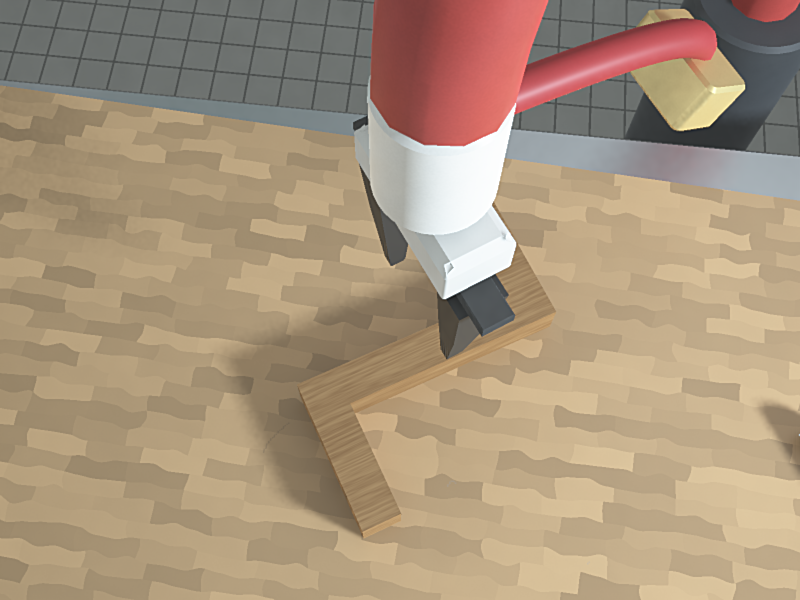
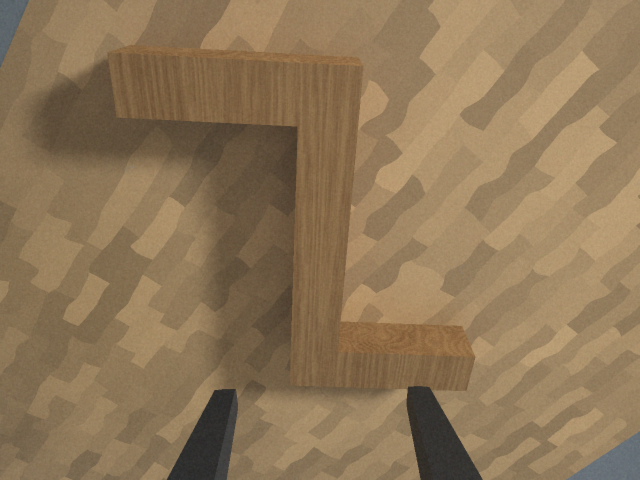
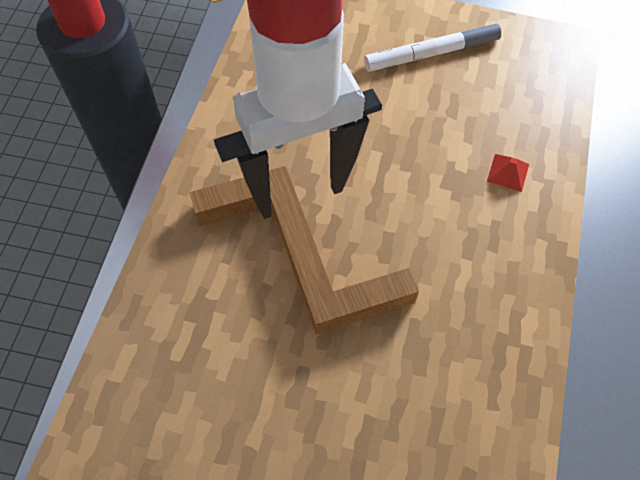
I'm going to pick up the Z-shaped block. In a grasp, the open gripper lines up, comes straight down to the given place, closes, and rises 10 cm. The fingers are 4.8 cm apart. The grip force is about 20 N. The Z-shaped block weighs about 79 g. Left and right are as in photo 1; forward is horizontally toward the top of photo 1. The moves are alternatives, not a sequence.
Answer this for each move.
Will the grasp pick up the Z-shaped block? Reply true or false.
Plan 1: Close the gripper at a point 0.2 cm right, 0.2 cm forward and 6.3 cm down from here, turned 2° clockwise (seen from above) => false
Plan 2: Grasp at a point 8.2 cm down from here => true
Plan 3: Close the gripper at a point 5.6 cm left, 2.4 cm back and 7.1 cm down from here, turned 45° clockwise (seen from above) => false
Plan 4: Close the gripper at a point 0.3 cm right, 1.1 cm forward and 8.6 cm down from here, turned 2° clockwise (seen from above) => true
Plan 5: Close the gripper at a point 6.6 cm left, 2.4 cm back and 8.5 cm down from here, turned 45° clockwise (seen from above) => false
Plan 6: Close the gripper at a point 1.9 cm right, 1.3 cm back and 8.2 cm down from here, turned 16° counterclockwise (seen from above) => false
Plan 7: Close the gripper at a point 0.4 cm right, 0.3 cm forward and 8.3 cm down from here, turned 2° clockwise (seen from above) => true
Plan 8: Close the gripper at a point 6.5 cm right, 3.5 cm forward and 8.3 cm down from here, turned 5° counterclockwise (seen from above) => false
